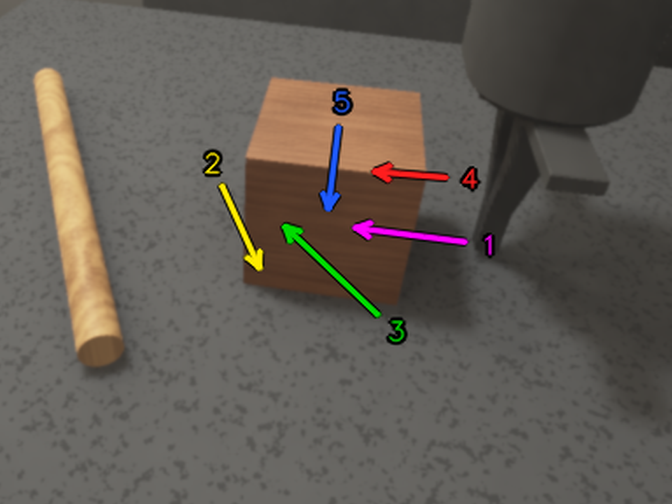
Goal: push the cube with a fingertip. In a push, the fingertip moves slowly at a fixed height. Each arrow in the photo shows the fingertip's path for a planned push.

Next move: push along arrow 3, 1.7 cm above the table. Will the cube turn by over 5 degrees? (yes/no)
yes
